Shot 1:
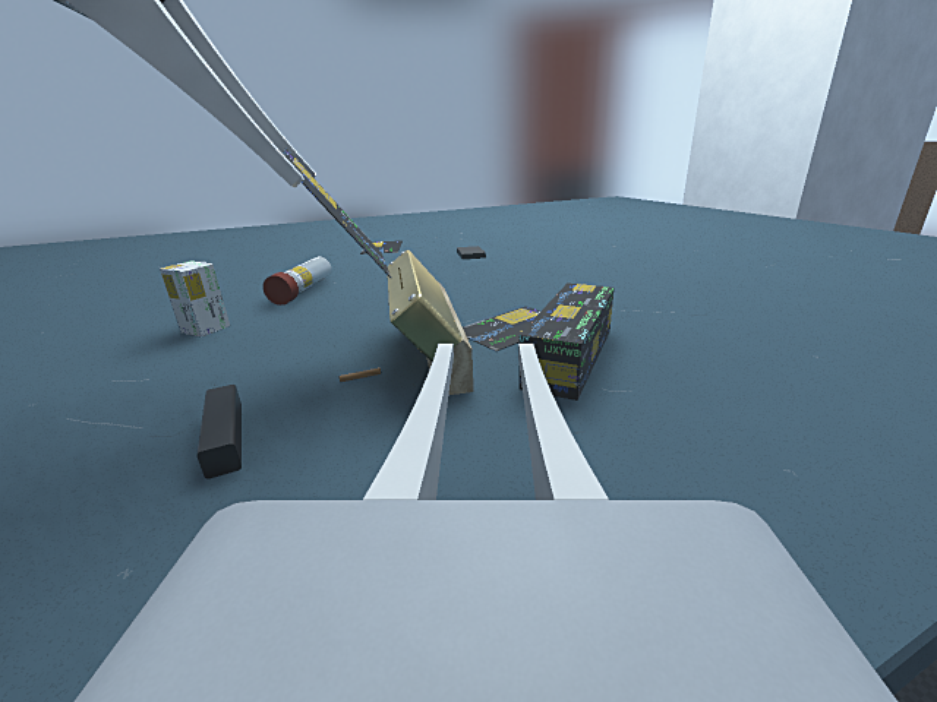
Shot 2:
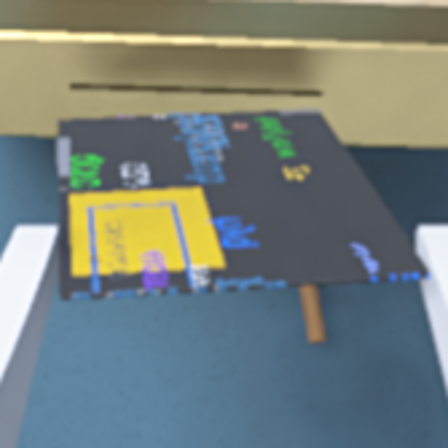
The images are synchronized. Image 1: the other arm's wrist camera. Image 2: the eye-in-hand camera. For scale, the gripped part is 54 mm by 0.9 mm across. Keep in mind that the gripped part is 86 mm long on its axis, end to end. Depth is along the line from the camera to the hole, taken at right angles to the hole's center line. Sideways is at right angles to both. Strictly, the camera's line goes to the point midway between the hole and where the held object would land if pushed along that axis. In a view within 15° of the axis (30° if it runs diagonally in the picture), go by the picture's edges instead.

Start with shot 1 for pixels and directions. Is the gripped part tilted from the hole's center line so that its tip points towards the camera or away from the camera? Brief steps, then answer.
If it were straight, the gripped part would be seen about 80° from end-on
It's seen about 72° from end-on
Its rear end leans 80 - 72 = 8° towards the camera, so its tip points away from the camera
=> away
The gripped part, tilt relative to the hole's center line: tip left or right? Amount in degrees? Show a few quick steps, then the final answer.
Tip at (385, 264)
50 mm back along its center line: (330, 204)
If it were straight, that would be at (328, 204)
The difference has a component of 1.7 px right
At about 1.64 px/mm, that's 1.7 / 1.64 = 1.0 mm
Its rear end leans asin(1.0 / 50) = 1° that way, so its tip points left
=> left, 1°
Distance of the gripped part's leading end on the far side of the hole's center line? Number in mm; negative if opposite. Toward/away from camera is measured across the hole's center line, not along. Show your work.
Shot 1: tip at (385, 264), hole at (400, 277)
Shot 2: tip at (189, 115), hole at (196, 90)
Let g be the gap along the axis, d the offset away from shot 1's camera, and s the offset to the right in shot 1
s ≈ -1.4 mm
In shot 1 it looks 12.4 mm out along the axis: 0.98 g + 0.21 d = 12.4
In shot 2 it looks -0.8 mm across the axis (right is positive): -0.97 d - 0.23 s = -0.8
Solving: g = 12.4 mm, d = 1.2 mm
=> +1.2
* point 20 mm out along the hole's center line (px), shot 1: (379, 255)
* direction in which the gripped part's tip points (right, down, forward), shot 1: [0.54, 0.62, 0.56]
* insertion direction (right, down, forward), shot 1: [0.61, 0.66, 0.44]
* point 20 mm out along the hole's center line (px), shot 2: (193, 120)
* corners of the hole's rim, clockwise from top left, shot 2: (73, 83), (318, 90), (318, 96), (73, 89)
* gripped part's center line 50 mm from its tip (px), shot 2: (219, 199)
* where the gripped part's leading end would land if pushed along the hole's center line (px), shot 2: (191, 96)
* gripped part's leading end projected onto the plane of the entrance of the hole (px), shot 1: (398, 278)
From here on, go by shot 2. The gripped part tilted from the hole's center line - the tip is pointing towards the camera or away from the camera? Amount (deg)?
away, 3°
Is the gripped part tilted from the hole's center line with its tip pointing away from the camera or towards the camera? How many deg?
away, 3°
